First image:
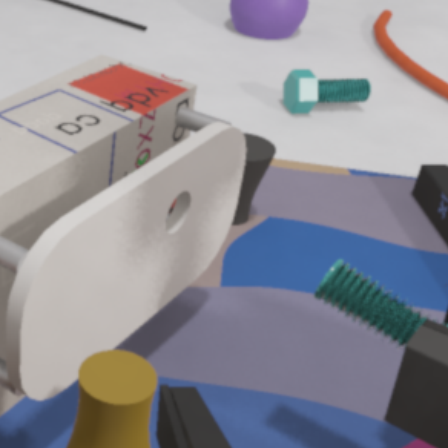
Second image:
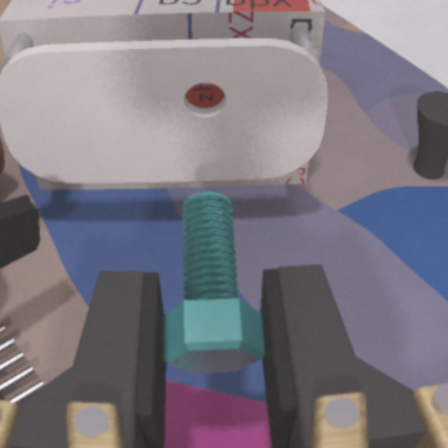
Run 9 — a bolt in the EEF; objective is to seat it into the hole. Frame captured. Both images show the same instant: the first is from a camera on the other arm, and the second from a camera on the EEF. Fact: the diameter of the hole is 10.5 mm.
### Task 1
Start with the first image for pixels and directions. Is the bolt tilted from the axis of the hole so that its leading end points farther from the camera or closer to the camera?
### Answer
closer
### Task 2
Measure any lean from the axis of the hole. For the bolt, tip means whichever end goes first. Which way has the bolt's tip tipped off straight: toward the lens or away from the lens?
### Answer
Toward the lens, by 7°.
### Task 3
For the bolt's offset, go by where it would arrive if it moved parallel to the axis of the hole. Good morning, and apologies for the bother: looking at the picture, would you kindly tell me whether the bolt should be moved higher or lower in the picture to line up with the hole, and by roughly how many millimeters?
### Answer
Higher, by 0.6 mm
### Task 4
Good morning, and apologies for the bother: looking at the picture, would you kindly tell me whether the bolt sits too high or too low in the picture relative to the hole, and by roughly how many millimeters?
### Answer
Too low, by 0.6 mm
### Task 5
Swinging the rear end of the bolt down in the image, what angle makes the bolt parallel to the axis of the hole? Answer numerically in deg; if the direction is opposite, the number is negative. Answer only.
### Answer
-9
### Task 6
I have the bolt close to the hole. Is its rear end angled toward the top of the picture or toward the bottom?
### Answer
Bottom
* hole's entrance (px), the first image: (178, 212)
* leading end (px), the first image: (326, 277)
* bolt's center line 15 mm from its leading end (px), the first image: (394, 319)
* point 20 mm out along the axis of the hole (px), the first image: (257, 245)
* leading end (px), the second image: (207, 204)
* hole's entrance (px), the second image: (205, 100)
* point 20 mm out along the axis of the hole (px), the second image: (206, 151)
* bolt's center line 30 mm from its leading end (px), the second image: (213, 348)
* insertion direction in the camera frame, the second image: [-0.06, -0.58, 0.81]
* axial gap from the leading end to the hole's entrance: 35.8 mm
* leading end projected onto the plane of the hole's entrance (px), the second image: (204, 102)
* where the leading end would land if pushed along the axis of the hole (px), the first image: (177, 215)
